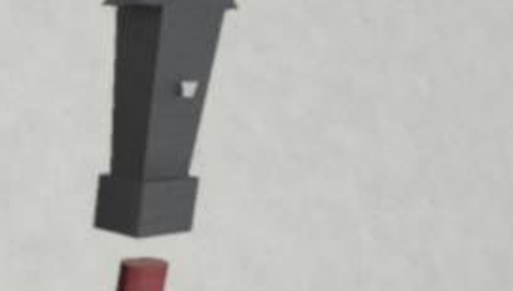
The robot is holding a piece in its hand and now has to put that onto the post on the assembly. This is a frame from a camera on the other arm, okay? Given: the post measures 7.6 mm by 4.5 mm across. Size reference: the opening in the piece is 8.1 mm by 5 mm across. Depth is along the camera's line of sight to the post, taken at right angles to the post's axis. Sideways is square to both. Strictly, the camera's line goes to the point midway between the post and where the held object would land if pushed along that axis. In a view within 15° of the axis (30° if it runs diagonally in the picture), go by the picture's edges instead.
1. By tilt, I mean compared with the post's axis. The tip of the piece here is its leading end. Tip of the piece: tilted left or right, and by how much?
Right by 1.9°
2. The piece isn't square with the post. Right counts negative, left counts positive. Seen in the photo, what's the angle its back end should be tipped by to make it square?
-1.9°
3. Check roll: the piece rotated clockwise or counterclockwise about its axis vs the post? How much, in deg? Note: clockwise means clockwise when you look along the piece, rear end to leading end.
15.7° counterclockwise
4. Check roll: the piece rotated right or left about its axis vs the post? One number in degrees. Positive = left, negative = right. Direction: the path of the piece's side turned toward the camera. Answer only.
-15.7
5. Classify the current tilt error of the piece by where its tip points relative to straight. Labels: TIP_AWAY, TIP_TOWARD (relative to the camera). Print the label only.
TIP_TOWARD
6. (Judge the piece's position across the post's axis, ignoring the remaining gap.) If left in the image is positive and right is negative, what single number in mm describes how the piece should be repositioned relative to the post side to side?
-1.2 mm
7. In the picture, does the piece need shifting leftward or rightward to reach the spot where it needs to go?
It needs shifting rightward.
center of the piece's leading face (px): [141, 229]
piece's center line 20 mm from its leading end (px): [159, 95]
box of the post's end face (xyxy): [120, 257, 169, 266]
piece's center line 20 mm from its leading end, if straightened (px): [164, 95]
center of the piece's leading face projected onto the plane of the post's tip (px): [136, 258]
